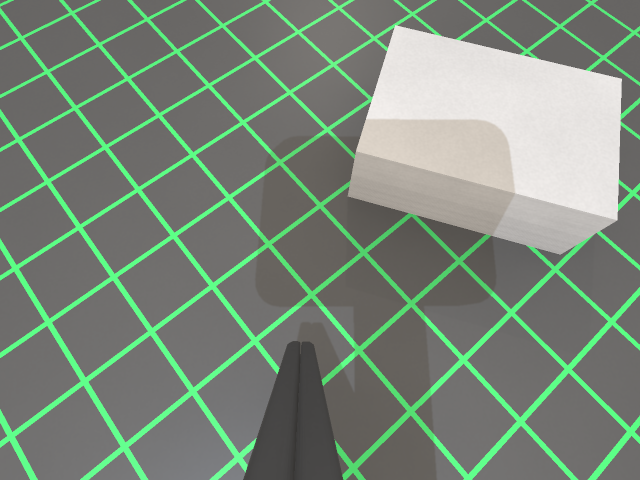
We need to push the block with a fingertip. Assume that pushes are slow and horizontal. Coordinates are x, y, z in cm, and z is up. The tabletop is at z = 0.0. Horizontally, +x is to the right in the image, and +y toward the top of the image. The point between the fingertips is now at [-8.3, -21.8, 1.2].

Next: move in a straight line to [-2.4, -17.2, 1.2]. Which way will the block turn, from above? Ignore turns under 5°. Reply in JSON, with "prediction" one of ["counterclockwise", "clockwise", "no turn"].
{"prediction": "counterclockwise"}
